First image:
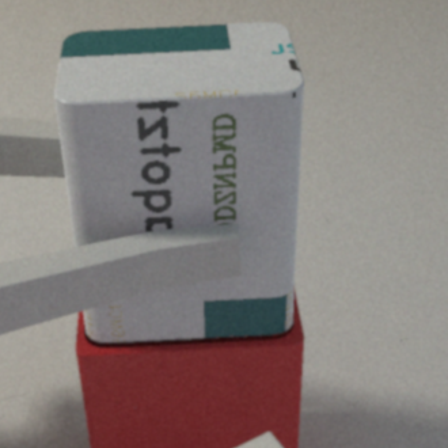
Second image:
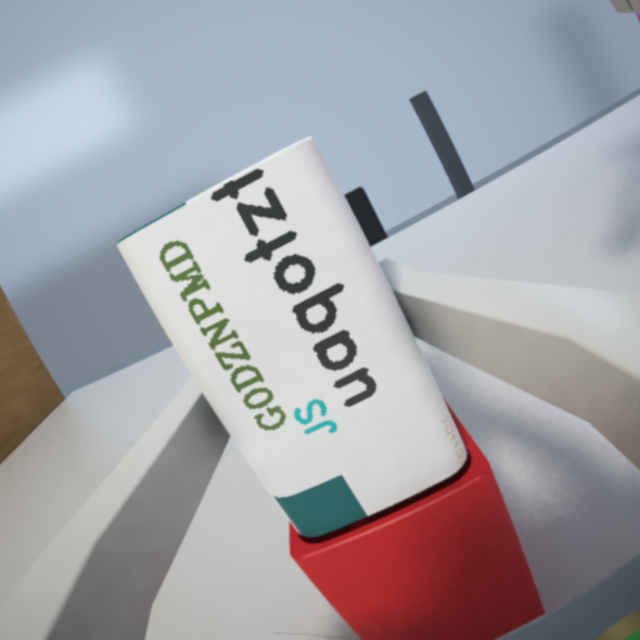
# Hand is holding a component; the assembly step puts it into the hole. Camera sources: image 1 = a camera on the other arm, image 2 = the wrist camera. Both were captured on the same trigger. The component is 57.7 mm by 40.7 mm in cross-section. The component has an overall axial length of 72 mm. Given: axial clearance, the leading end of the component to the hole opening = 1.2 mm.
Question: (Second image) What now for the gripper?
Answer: It's lined up and straight, so guide it straight in.
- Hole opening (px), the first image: (187, 296)
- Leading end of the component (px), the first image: (187, 293)
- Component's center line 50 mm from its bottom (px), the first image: (180, 141)
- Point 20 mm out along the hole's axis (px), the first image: (184, 240)
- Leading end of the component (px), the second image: (365, 440)
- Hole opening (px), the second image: (367, 444)
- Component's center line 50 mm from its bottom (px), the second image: (273, 274)
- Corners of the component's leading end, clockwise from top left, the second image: (294, 421), (408, 365), (472, 464), (299, 543)
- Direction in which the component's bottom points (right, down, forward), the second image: [0.47, 0.88, 0.07]
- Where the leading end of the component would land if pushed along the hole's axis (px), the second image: (367, 444)
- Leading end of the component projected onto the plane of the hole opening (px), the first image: (187, 296)
